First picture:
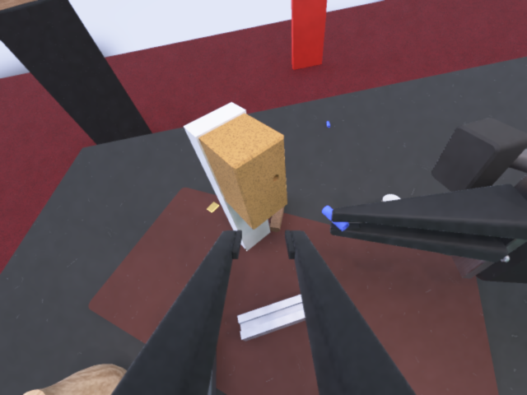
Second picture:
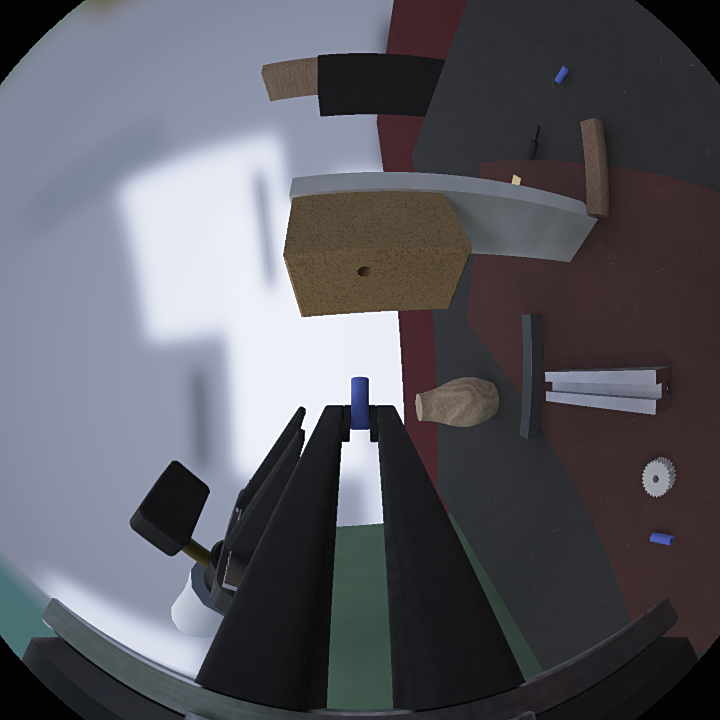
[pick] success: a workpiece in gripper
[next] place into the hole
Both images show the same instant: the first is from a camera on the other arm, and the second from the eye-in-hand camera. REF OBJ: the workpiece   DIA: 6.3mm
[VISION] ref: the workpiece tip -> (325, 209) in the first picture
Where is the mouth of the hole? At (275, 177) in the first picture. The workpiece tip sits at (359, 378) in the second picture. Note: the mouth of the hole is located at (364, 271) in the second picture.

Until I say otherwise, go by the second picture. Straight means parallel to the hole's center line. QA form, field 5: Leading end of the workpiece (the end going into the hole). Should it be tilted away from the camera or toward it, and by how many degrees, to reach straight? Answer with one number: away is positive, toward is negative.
8°

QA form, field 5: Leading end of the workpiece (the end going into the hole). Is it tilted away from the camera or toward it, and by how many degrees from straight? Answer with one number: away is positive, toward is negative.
-8°

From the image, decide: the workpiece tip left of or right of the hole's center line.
Left

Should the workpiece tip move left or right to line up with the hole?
Right

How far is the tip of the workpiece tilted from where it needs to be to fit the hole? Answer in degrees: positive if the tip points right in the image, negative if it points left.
+5°

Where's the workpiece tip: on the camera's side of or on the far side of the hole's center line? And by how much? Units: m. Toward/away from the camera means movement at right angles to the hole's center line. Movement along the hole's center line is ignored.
0.0006 m to the camera's side

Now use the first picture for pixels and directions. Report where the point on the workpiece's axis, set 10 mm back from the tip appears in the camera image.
(336, 219)

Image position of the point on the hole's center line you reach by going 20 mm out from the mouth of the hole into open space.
(292, 190)

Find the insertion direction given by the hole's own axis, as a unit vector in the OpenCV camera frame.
[-0.63, -0.55, 0.54]

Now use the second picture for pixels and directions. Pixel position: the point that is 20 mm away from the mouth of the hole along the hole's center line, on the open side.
(369, 306)

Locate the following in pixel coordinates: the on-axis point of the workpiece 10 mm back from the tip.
(359, 407)

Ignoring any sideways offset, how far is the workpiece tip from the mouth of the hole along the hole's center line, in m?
0.0514 m

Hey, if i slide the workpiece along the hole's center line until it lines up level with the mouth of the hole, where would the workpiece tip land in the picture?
(351, 272)

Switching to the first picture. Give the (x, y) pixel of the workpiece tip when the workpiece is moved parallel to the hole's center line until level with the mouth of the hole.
(275, 172)
